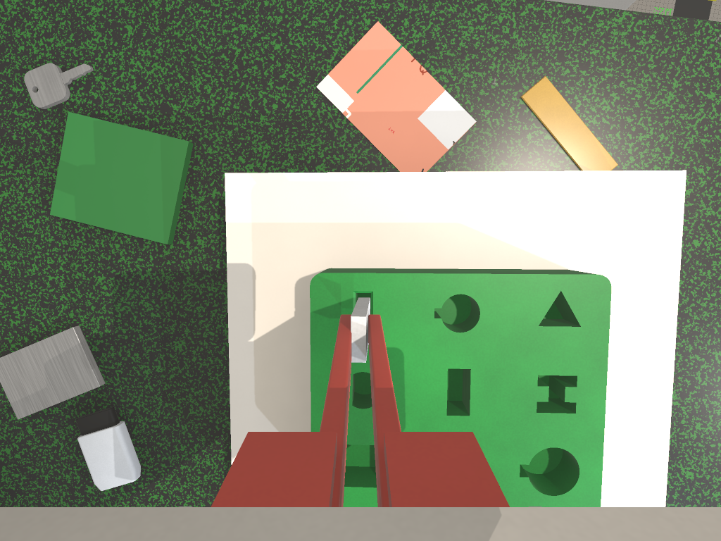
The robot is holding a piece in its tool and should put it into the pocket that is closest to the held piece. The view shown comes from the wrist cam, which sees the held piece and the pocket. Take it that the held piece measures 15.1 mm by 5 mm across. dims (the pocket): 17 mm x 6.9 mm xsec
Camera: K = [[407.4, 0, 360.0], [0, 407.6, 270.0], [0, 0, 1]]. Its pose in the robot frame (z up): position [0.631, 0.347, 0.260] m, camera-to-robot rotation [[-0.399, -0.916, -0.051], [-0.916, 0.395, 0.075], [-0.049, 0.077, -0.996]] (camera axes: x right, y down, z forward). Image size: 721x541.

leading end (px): [364, 315]

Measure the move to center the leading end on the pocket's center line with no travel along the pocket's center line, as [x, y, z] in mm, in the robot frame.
[0.3, 0.7, 0.0]
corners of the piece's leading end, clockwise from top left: [358, 297], [370, 297], [370, 332], [358, 332]

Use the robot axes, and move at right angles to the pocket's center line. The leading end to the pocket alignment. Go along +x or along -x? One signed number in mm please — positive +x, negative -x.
0

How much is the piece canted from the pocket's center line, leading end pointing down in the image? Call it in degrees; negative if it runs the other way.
0.0

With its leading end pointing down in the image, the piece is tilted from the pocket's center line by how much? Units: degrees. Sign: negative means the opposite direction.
0.0
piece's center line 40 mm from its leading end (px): [358, 337]
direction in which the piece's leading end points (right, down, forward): [0.05, -0.08, 1.00]
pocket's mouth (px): [363, 312]

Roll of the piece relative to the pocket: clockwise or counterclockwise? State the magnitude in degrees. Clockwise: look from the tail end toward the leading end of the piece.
0.0°
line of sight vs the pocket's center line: 10.6°
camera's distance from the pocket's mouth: 18.1 cm

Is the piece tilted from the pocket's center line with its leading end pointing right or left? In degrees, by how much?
right, 0.3°
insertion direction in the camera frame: [0.05, -0.08, 1.00]
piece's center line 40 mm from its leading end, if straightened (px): [359, 337]
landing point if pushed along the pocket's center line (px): [364, 312]

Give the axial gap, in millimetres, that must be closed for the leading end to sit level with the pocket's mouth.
Unclear when looking along the axis: roughly 0 to 16 mm. A side view would settle it.
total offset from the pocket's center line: 1 mm
